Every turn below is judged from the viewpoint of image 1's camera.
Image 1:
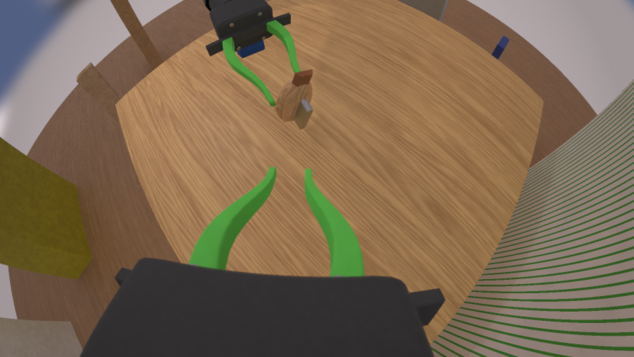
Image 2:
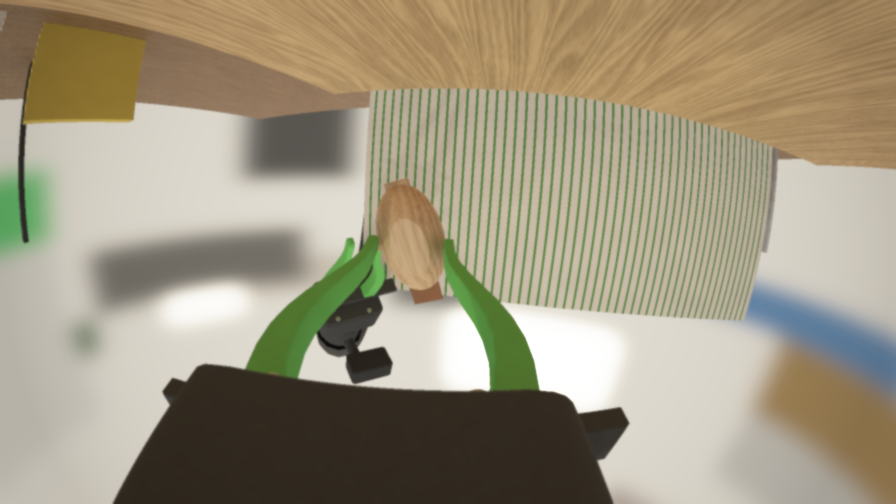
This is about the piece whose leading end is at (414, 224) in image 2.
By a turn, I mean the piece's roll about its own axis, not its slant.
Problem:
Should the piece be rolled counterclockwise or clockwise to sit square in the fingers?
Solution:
counterclockwise
